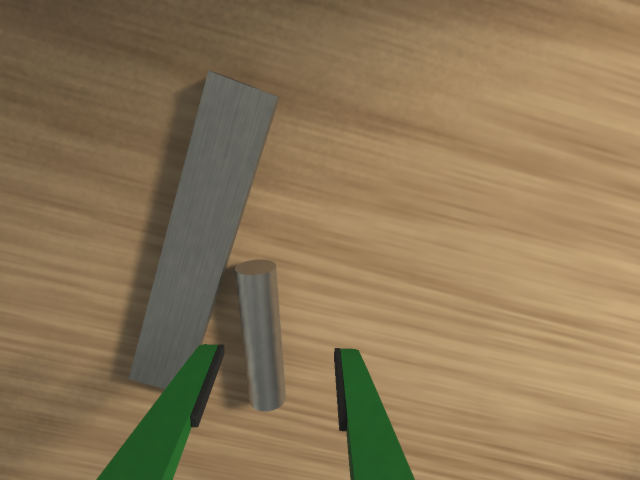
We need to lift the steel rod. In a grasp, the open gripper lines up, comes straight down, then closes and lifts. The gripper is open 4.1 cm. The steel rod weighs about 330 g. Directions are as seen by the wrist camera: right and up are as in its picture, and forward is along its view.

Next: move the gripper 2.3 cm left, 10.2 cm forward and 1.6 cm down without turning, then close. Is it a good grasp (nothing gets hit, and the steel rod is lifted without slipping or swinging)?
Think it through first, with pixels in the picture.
Open fingertips: [225, 332] and [291, 334]
Their height above the table: 1.2 cm
Way in: clear.
The fingers overlap it by 1.2 cm from their tips.
Width at the pads: 2.3 cm
Once gripped, the pads press on it about 5° from head-on.
Weight: about 330 g
Center of mass: [262, 336], 0.3 cm horizontally from the middle of where it's gripped
The pads can hold that.
Answer: Yes.
